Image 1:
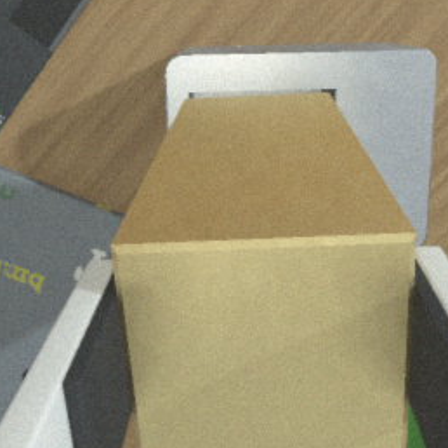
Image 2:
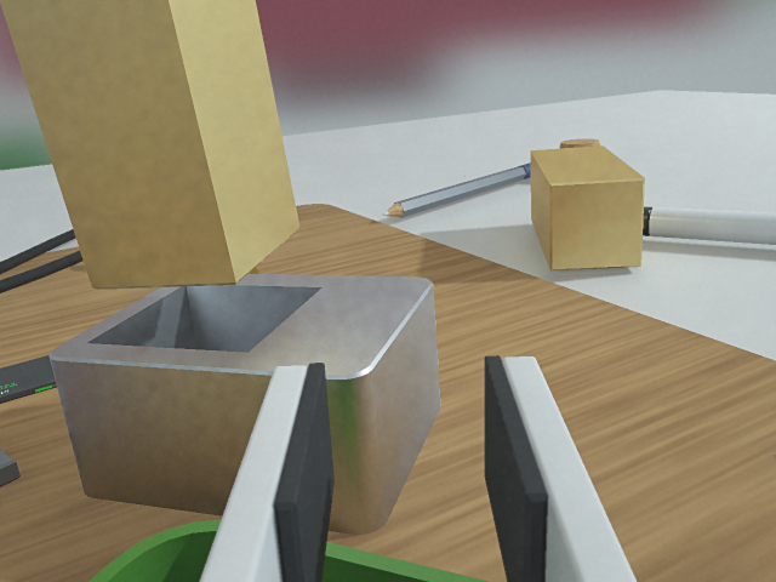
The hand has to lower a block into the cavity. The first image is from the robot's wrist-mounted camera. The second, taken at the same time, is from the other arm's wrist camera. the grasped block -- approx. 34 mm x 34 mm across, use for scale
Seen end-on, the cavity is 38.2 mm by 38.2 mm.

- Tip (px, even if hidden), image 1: (259, 163)
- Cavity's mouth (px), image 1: (263, 163)
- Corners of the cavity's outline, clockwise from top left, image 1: (188, 92), (336, 88), (333, 229), (194, 233)
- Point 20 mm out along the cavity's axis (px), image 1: (268, 182)
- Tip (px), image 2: (203, 258)
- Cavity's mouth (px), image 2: (212, 313)
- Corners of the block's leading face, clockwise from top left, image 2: (98, 289), (178, 238), (296, 231), (235, 284)
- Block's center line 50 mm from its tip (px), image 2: (143, 23)
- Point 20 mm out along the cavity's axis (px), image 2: (197, 227)
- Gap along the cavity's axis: 12 mm
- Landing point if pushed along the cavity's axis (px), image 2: (211, 308)
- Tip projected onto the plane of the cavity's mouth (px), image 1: (256, 153)
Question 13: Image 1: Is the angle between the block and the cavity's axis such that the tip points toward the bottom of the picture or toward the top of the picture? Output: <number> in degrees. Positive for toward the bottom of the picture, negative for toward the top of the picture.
-4
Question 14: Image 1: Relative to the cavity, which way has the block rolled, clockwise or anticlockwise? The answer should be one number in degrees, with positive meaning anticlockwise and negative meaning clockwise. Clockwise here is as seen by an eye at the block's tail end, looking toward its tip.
2
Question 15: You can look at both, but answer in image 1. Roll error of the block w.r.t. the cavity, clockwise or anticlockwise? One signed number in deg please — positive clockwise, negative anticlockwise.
-2
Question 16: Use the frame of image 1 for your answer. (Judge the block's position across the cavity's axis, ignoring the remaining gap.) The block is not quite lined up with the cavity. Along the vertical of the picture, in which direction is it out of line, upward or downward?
Upward
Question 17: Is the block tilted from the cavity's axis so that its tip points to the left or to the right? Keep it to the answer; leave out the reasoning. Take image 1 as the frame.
Right
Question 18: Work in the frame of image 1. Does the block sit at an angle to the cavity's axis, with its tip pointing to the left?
No
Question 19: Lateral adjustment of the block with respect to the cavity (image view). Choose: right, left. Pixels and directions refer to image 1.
Right
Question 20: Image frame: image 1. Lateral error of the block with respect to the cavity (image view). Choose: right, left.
Left
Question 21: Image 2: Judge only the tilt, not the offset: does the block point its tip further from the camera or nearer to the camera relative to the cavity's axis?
Further
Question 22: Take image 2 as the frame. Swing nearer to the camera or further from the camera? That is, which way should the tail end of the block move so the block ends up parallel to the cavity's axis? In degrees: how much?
Further, 2 degrees
